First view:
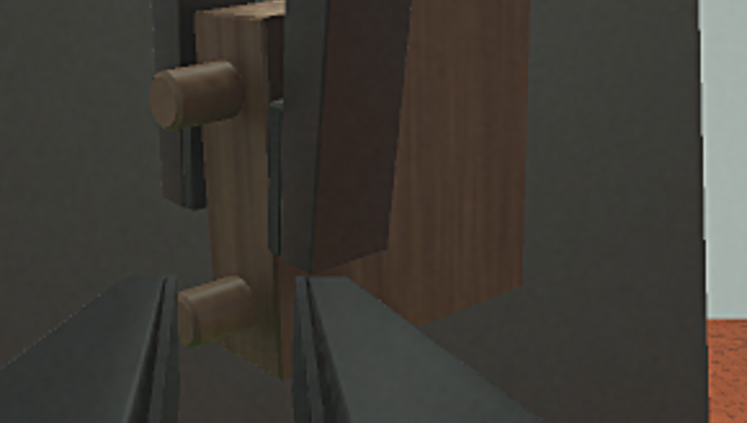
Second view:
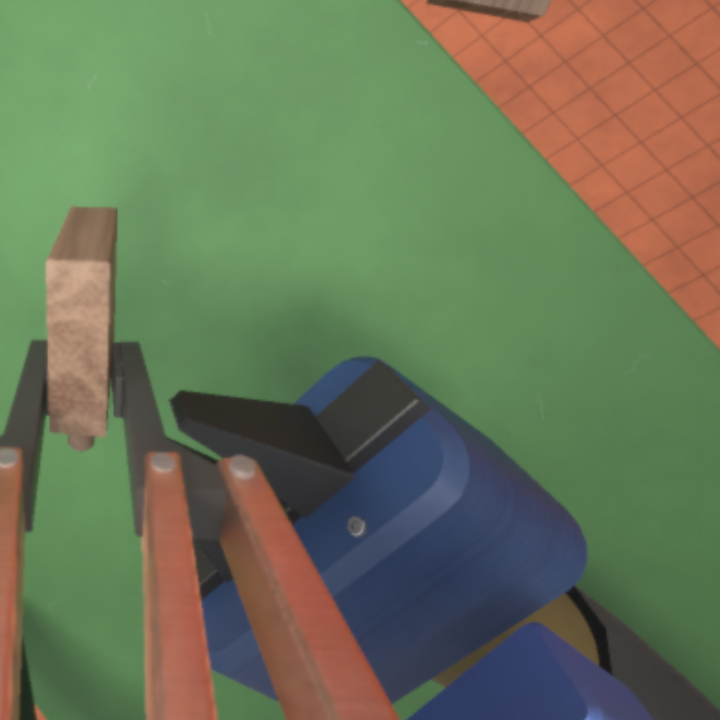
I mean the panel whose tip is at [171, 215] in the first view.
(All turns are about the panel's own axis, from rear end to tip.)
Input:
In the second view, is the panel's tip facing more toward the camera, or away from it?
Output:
away
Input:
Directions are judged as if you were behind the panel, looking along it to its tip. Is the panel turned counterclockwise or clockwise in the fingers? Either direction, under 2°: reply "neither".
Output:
clockwise
